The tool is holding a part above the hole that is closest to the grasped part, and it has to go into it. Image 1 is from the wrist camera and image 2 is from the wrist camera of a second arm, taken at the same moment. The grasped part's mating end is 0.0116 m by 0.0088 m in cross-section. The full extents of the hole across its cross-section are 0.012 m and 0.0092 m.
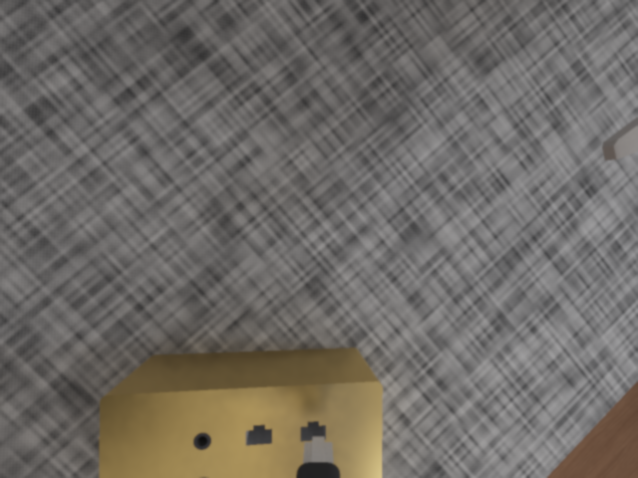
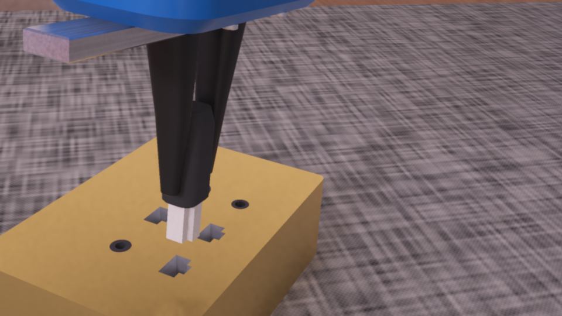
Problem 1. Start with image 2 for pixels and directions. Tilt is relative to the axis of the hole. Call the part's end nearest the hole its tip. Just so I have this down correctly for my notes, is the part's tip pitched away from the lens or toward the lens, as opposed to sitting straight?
Toward

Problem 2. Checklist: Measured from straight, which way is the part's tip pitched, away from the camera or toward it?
The tip is pitched 5° toward the camera.

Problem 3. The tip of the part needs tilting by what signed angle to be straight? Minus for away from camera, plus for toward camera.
-5°

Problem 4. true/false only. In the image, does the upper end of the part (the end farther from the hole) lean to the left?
false

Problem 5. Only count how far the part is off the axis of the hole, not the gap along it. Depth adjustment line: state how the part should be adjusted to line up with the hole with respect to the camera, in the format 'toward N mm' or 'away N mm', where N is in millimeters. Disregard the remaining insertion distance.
away 2.6 mm

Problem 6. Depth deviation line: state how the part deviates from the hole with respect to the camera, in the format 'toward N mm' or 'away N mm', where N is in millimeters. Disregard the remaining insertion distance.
toward 2.6 mm

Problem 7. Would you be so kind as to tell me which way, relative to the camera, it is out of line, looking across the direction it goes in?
Toward the camera

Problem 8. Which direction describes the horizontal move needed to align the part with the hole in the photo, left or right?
Left
